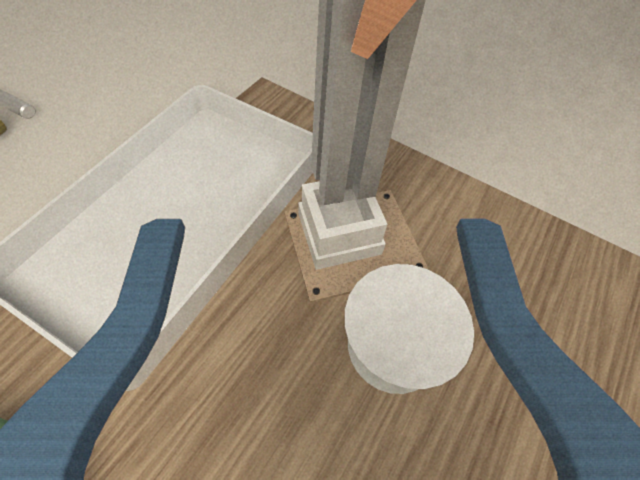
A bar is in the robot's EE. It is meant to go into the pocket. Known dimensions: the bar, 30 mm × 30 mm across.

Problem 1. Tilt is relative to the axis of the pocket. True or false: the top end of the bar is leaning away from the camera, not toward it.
True
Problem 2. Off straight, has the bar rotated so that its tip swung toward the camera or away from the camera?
Toward the camera
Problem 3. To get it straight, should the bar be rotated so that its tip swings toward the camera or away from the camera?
Away from the camera
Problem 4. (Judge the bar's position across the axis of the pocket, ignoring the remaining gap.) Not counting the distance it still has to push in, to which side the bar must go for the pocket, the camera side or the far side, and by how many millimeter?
To the far side, 4.2 mm.
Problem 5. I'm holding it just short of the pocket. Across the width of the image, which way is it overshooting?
To the left.
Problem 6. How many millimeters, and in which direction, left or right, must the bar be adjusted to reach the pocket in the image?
2.4 mm, right
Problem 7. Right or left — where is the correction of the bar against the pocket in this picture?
Right
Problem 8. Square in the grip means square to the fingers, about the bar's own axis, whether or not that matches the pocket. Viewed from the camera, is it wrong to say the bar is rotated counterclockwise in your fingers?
No
